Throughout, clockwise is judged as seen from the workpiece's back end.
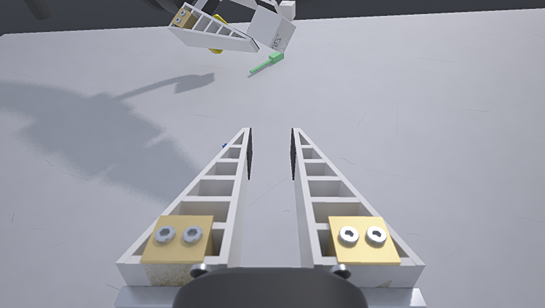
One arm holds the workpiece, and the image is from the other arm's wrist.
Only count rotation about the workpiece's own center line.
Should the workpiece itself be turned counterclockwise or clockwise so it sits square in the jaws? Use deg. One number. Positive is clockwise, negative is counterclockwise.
-20

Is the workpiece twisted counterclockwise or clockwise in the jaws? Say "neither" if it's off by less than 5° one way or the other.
Clockwise
